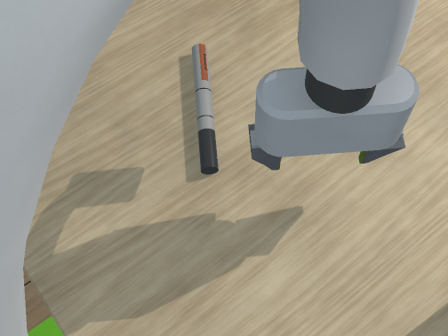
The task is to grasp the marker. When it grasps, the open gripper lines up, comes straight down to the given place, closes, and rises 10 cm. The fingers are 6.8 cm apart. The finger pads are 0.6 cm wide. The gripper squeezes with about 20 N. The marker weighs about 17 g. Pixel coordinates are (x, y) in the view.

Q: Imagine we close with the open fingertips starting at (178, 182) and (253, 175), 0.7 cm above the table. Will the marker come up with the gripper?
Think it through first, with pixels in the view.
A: Way in: clear.
Between the pads: nothing. They close 0.5 cm to the side of it.
Answer: No
